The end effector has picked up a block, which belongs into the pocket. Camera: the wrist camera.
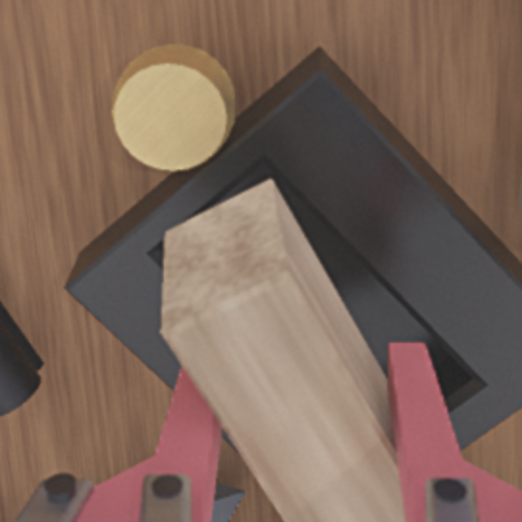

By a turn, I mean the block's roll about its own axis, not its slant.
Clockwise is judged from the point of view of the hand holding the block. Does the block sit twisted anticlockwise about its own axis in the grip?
yes
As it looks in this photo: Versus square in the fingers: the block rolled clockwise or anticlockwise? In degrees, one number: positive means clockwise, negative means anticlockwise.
-26
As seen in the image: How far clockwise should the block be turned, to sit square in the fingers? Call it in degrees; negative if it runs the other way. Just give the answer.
+26
